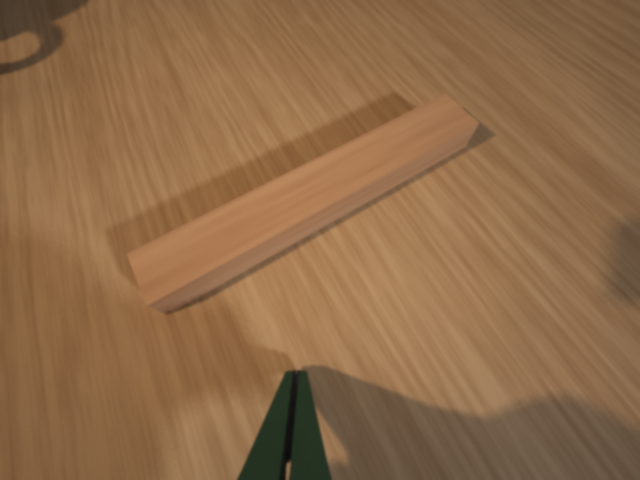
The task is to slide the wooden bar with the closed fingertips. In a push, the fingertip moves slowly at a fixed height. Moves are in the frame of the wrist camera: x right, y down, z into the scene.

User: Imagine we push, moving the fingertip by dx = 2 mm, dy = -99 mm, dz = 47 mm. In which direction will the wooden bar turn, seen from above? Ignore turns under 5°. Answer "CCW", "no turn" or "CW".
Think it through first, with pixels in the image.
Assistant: The push goes from (296, 374) to (307, 143).
In the image, it goes mostly up.
The center of mass is at (320, 192). Projected to the push's height, it's at (321, 197).
The push's line passes left of the center of mass.
Pushing up, left of the center of mass, turns it clockwise.
Answer: CW

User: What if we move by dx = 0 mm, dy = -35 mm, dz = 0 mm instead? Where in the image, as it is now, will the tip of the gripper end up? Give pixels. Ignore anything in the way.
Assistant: (296, 279)

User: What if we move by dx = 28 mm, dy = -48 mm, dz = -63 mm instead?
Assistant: (444, 248)

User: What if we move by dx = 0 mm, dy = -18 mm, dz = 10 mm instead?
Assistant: (298, 317)
